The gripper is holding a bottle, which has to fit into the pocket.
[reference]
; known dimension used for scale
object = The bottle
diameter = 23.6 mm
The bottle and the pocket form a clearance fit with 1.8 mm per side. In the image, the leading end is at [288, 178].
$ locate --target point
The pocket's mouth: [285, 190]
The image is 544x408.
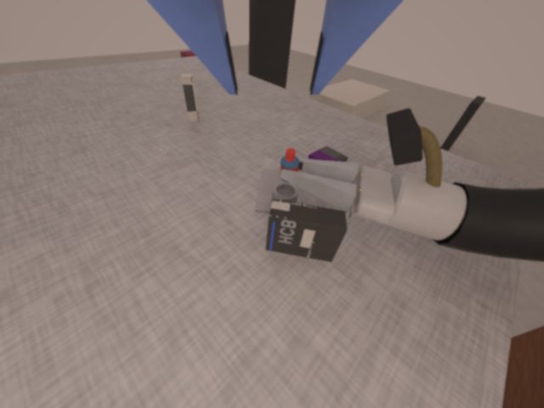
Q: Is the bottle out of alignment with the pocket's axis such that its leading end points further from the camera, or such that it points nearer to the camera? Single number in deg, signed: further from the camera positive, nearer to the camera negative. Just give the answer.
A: 1
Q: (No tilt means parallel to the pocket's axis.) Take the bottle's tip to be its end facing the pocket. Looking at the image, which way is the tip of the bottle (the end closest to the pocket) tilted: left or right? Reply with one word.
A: right
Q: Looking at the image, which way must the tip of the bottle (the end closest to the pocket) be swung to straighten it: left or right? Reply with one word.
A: left
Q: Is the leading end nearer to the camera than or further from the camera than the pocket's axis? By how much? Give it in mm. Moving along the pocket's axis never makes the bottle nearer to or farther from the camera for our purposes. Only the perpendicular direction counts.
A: Further, 1 mm
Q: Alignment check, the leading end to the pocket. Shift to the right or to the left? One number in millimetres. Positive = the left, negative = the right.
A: 1
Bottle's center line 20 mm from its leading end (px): [289, 165]
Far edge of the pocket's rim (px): [286, 184]
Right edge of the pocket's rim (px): [295, 191]
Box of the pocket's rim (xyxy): [276, 184, 295, 196]
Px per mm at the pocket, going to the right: 0.7
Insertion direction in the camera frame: [-0.08, 0.72, 0.69]
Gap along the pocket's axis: 21 mm
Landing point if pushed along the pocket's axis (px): [286, 189]
